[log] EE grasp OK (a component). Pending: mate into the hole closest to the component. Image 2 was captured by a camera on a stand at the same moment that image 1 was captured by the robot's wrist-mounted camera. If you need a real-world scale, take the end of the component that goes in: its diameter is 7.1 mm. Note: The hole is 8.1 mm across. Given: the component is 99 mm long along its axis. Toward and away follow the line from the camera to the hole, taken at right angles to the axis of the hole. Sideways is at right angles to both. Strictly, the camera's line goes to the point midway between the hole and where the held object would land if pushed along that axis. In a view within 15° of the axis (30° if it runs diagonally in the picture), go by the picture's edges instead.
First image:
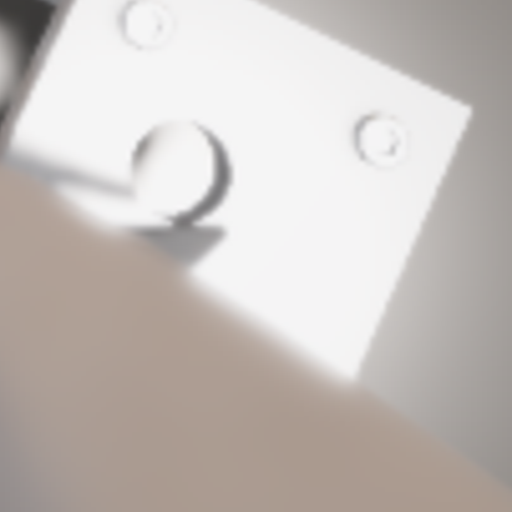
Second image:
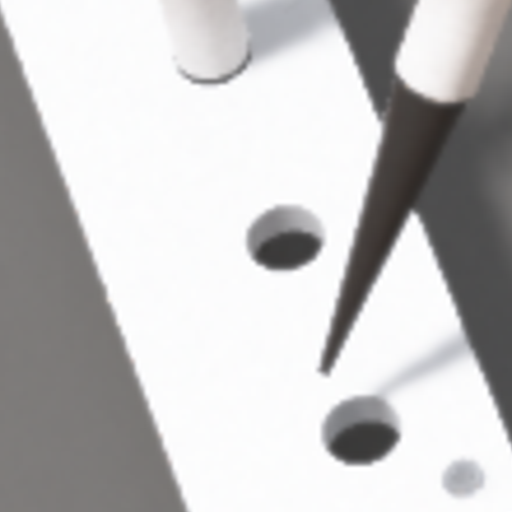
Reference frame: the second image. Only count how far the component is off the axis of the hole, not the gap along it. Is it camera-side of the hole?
No.

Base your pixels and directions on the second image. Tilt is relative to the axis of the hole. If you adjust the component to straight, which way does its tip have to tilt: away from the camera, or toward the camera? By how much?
Away from the camera, 16 degrees

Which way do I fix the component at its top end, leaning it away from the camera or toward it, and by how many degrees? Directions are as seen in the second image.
Toward the camera, 16°

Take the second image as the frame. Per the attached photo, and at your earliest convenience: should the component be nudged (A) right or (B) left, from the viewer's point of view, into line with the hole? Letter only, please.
A

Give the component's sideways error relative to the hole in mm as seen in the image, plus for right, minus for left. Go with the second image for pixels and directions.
-2.1 mm

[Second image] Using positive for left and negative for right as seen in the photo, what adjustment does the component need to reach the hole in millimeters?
-2.1 mm

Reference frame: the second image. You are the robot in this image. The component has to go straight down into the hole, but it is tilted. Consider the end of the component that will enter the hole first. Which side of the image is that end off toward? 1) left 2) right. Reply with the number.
1

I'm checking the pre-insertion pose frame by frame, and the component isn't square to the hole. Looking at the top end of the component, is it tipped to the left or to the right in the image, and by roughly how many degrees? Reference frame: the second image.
To the right, about 27°
